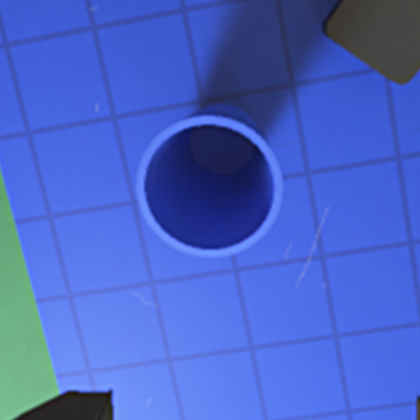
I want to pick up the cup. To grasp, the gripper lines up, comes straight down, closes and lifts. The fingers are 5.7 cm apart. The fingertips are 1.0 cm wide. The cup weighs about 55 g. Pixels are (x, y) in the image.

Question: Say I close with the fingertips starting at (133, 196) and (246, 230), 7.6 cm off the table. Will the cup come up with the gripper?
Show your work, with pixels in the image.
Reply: Way in: a finger hits the cup at (249, 237).
Answer: No
